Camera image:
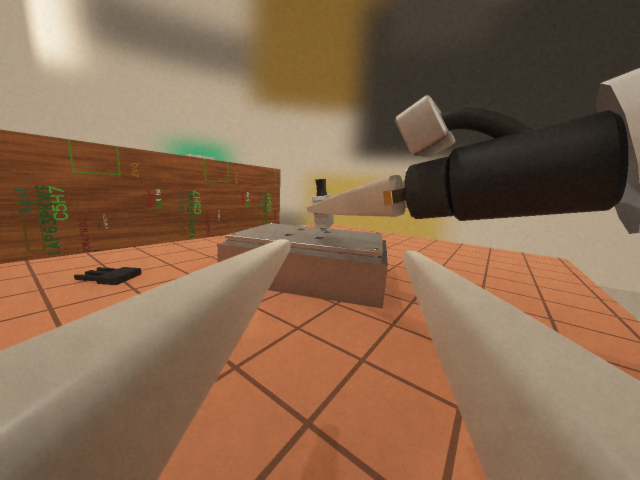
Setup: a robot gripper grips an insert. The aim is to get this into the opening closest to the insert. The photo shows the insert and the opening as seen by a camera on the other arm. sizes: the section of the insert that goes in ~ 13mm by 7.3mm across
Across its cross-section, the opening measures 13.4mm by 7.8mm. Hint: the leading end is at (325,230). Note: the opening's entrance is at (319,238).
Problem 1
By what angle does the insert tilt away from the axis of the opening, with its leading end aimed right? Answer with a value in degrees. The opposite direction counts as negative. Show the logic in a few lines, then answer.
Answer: Leading end at (325,230)
50 mm back along its center line: (320,183)
If it were straight, that would be at (328,182)
The difference has a component of 7.0 px left
At about 0.96 px/mm, that's 7.0 / 0.96 = 7.3 mm
Its back end leans asin(7.3 / 50) = 8° that way, so its leading end points right
Answer: 8

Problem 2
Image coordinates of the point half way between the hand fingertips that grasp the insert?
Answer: (319,207)

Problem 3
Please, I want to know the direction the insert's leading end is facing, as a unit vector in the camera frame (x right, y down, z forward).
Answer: [0.09, 0.97, 0.23]

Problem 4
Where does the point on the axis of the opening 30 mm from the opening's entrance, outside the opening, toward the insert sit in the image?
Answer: (321,210)

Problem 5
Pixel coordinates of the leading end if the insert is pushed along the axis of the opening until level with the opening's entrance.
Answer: (324,238)

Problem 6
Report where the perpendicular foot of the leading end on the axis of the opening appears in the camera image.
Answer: (319,229)
